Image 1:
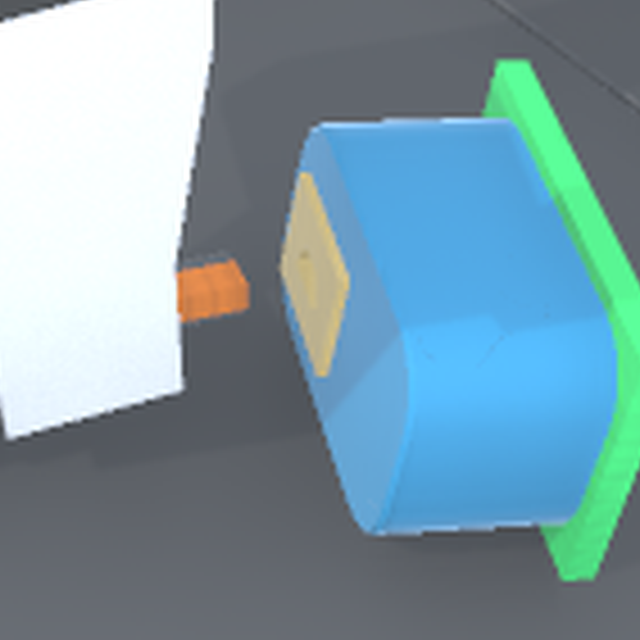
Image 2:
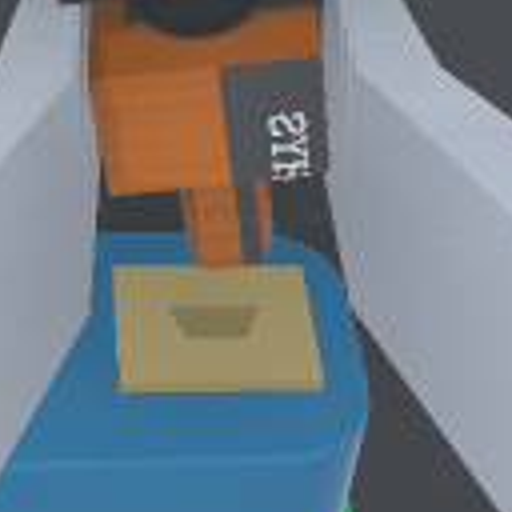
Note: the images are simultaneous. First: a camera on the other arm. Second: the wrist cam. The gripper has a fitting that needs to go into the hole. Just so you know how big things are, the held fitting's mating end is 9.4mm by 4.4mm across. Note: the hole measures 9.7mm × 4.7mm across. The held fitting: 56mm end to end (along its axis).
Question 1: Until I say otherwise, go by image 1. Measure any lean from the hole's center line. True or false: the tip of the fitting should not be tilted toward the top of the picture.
True
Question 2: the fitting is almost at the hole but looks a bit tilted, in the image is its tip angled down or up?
its tip is angled up.
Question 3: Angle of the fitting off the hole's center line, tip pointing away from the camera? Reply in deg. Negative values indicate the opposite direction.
+8
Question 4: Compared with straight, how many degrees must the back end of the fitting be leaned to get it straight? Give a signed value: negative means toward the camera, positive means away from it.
+8°
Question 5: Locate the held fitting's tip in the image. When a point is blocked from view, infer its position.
(235, 278)
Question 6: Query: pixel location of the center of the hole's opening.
(308, 274)
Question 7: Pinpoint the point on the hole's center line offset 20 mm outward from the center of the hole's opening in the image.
(159, 281)
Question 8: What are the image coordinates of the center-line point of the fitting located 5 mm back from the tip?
(200, 285)
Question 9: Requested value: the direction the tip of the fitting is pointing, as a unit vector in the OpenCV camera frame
[0.95, -0.20, 0.25]
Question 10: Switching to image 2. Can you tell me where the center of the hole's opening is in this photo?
(215, 321)
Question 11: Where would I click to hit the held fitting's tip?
(232, 253)
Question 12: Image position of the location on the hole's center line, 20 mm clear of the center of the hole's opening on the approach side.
(235, 186)
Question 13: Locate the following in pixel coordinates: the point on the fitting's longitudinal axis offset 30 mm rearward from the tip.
(202, 28)
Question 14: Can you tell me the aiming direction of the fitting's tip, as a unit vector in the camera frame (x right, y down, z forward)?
[0.09, 0.78, 0.61]
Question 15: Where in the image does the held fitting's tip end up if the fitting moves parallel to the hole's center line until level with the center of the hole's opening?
(223, 314)
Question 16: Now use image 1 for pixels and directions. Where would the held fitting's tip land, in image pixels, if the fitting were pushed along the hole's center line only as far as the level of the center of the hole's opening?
(305, 275)
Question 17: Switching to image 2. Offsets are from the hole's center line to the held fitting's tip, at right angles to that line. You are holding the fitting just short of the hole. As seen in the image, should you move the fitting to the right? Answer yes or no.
No
